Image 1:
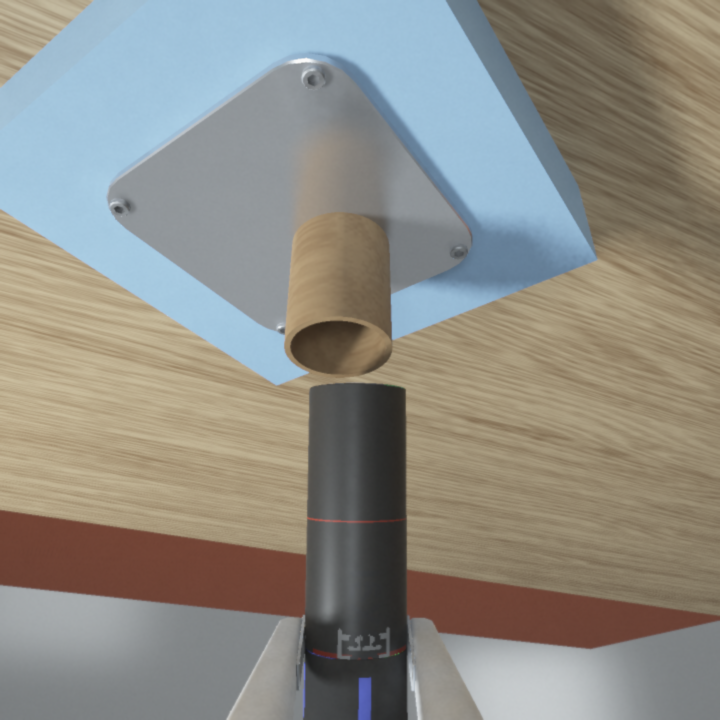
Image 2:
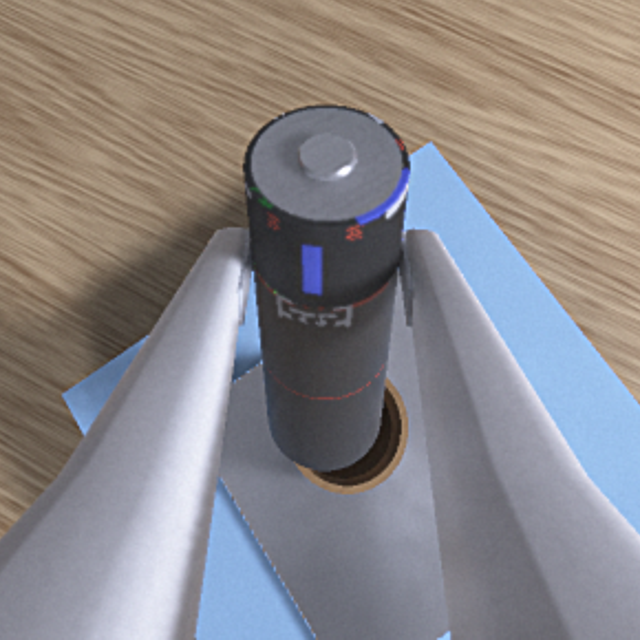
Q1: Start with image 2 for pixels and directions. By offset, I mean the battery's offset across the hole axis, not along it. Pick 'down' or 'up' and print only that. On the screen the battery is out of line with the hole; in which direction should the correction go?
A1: down
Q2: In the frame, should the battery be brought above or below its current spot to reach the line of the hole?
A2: Below
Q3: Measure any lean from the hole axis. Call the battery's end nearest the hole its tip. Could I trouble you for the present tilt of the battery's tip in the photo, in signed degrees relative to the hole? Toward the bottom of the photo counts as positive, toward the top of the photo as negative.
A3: +24°
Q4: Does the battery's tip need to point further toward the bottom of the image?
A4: No
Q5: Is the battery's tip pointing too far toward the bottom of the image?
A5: Yes
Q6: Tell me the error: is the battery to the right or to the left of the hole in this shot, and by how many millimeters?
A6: To the left, 4.4 millimeters
